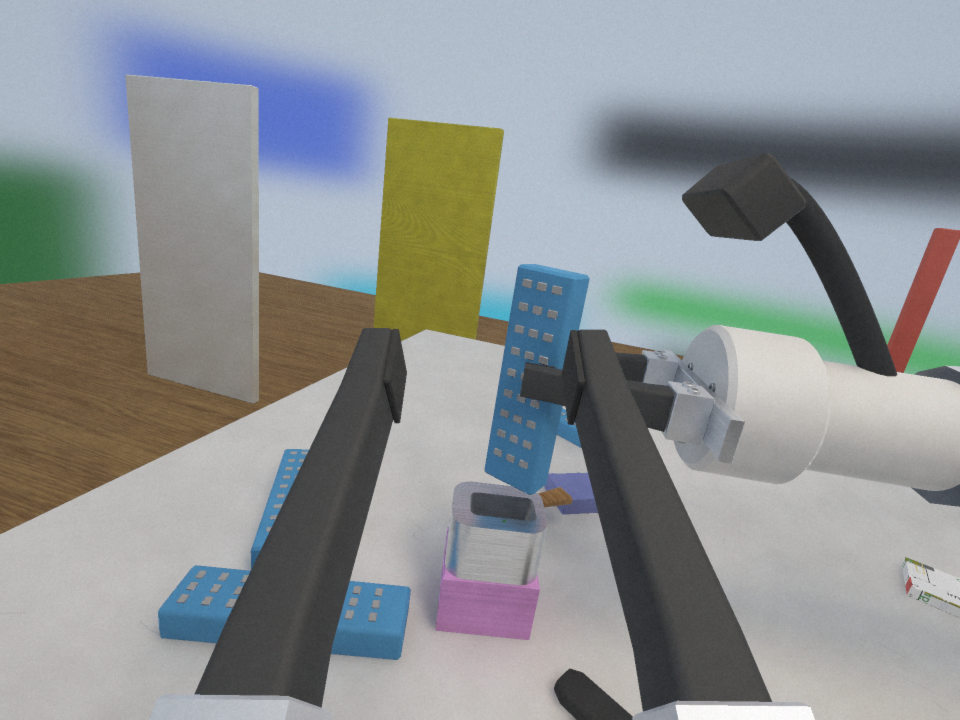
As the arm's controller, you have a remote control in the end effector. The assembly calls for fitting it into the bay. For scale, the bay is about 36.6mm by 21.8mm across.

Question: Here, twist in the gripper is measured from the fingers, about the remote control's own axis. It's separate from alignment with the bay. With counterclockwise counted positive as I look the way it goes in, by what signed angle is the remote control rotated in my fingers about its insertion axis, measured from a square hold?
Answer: -29°
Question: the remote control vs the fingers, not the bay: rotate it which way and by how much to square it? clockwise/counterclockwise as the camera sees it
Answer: counterclockwise, 29°
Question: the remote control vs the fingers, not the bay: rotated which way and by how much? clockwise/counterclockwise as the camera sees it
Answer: clockwise, 29°
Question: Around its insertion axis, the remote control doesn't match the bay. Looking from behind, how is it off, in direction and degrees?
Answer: Clockwise by 36°
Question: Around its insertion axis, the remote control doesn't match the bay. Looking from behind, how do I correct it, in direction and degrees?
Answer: Counter-clockwise by 36°
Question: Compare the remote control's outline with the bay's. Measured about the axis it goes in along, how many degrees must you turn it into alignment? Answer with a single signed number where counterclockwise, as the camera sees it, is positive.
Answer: +36 degrees
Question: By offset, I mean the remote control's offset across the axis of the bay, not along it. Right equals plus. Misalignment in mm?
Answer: 3.9 mm
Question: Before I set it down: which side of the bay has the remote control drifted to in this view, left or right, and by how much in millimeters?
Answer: Right, 3.9 millimeters
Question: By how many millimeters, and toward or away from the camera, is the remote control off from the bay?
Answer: 13.9 mm away from the camera.
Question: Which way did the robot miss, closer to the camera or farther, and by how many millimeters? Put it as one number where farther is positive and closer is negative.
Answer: +13.9 mm
